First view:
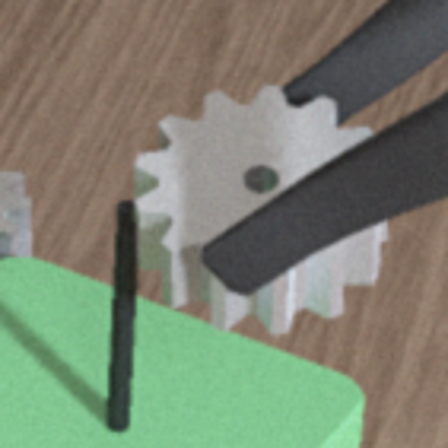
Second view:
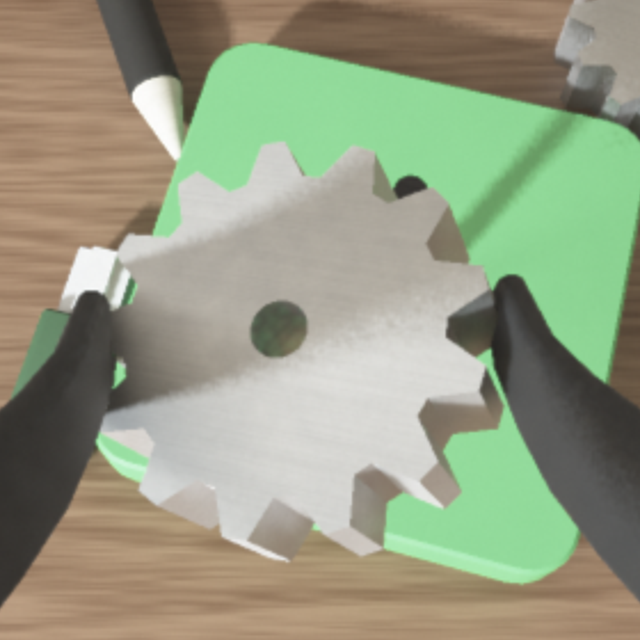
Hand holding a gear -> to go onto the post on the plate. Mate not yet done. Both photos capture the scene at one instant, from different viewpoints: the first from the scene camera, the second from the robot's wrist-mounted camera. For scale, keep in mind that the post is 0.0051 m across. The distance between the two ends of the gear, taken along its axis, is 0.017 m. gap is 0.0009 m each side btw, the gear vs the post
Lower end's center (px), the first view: [260, 237]
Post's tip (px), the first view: [129, 206]
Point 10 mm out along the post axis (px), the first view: [131, 165]
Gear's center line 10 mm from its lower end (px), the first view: [260, 204]
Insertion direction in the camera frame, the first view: [0.03, 0.79, 0.61]
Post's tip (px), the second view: [410, 190]
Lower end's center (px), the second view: [318, 371]
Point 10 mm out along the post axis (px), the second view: [416, 158]
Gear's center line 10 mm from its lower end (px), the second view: [296, 348]
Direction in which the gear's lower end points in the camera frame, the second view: [0.28, 0.33, 0.90]
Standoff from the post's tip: 8 mm
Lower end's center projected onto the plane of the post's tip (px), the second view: [318, 389]
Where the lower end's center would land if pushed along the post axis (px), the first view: [257, 271]
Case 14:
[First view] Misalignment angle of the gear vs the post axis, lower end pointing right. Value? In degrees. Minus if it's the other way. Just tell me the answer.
3.0
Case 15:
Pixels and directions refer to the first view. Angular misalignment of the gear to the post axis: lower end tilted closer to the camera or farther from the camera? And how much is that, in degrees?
14.9° farther
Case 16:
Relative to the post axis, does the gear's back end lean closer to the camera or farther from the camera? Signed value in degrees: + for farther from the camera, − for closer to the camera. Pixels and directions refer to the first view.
-14.9
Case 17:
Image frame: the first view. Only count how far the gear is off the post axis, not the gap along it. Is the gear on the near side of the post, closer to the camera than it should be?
Yes
